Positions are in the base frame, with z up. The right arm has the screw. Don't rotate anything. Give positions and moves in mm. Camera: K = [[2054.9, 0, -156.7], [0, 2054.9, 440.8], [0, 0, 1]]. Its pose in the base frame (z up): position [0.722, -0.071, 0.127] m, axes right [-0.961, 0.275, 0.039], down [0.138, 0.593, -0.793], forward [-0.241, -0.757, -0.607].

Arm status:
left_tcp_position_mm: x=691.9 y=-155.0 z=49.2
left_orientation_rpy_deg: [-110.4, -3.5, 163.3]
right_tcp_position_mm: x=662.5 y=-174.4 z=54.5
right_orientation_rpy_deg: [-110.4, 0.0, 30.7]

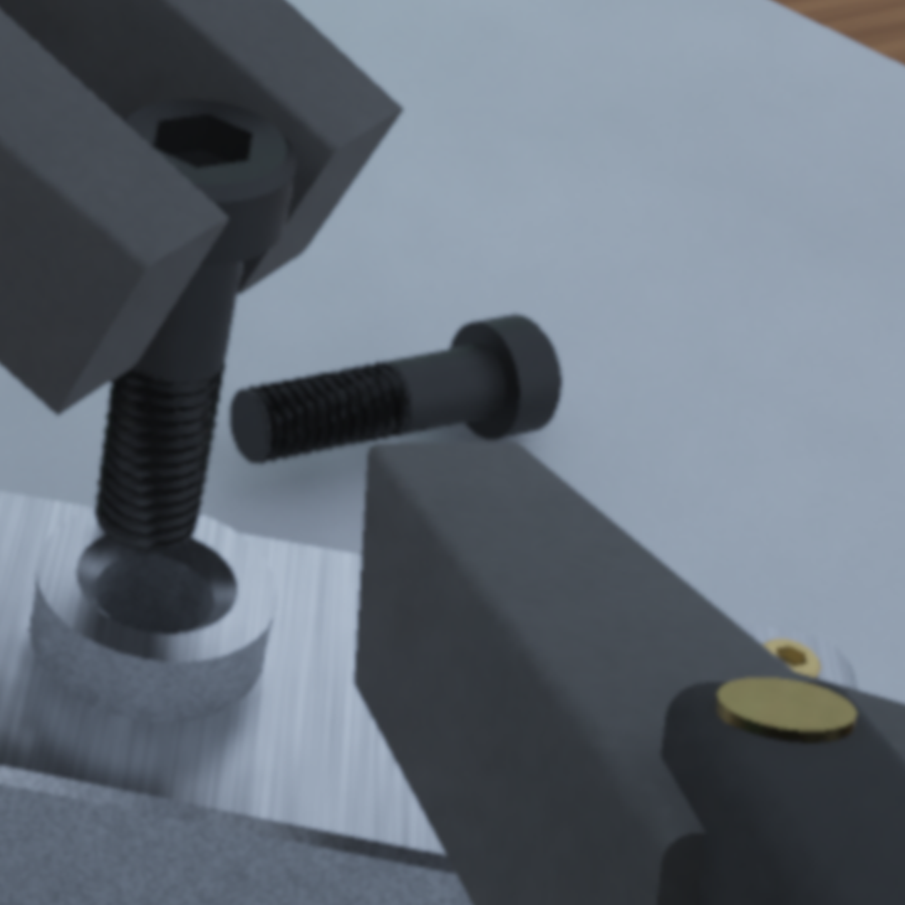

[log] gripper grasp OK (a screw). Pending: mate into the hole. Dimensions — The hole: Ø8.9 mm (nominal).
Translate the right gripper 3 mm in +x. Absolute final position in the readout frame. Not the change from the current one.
x=665.5 y=-174.4 z=54.5

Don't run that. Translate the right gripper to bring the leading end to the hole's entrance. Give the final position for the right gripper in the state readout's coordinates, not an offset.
x=663.6 y=-169.3 z=53.1
